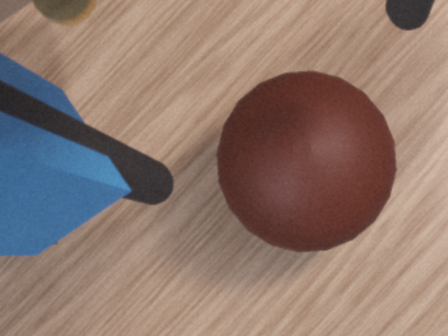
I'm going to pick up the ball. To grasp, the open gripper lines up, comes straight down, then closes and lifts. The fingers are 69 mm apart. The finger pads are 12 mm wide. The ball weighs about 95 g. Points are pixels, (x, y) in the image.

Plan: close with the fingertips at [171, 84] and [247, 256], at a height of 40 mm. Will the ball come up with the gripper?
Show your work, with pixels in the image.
Way in: clear.
The fingers overlap it by 12 mm from their tips.
They only catch its edge, so the first finger pushes it aside.
Answer: No.
